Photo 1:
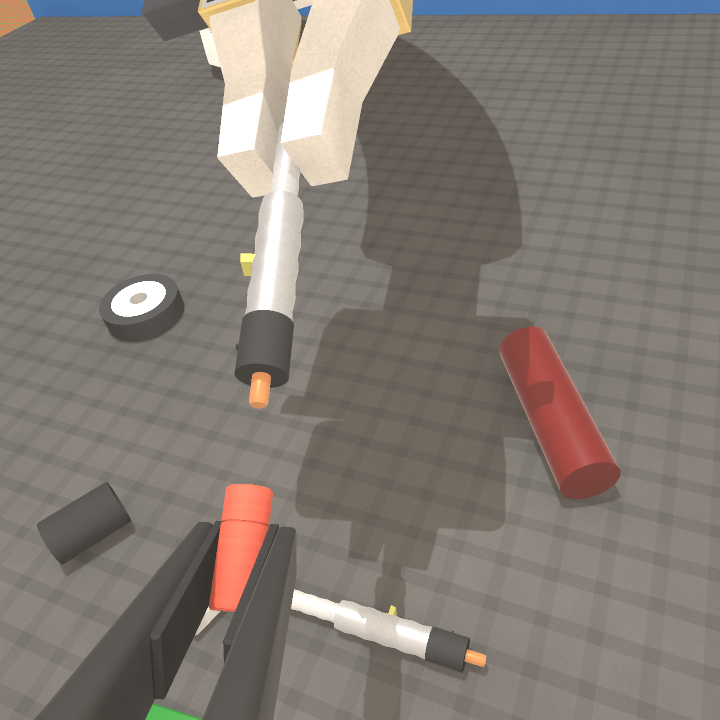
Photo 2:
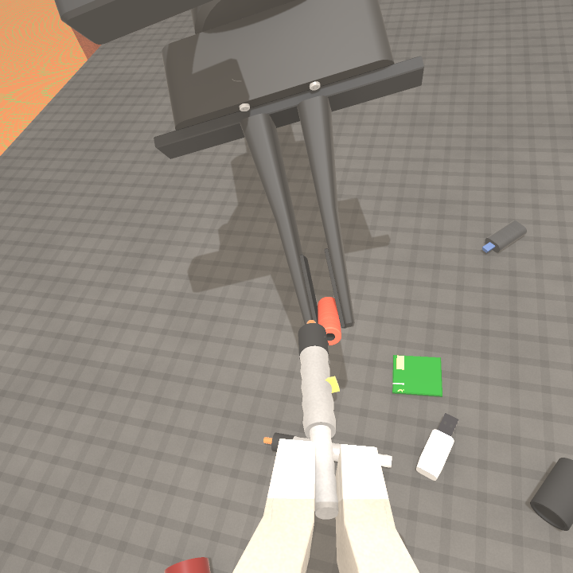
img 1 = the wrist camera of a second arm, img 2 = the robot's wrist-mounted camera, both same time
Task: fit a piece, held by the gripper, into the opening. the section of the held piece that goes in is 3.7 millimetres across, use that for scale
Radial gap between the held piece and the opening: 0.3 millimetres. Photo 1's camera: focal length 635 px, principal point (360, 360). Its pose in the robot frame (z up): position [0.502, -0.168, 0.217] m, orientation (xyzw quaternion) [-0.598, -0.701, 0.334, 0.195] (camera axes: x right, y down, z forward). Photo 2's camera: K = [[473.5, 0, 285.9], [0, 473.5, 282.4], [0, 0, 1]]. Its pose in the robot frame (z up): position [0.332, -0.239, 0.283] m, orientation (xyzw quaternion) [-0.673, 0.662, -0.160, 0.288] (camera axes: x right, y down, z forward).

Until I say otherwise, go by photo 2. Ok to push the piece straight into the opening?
Not yet. Swing the piece's tail end 3° left and 4° closer to the camera, pivoting on its tip. Move the piece 7.4 mm right and 16.9 mm farther from the camera. Then push it straight in.
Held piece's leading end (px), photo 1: (258, 405)
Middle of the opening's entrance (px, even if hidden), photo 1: (249, 488)
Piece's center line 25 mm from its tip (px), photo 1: (271, 296)
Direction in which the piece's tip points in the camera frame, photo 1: [-0.04, 0.88, -0.47]
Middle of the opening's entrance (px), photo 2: (330, 336)
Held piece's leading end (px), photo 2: (311, 322)
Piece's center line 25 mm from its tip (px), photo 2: (315, 370)
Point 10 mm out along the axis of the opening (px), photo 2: (330, 352)
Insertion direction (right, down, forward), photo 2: [0.04, -0.53, 0.85]
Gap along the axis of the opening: 12.3 mm
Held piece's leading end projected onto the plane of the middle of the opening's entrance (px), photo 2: (311, 304)
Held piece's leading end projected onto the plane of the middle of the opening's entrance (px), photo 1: (249, 468)
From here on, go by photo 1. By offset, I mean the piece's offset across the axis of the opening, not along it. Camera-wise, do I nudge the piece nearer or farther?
farther
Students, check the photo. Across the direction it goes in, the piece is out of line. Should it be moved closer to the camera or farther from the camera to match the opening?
Farther
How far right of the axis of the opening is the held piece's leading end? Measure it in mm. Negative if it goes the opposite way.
-0.6
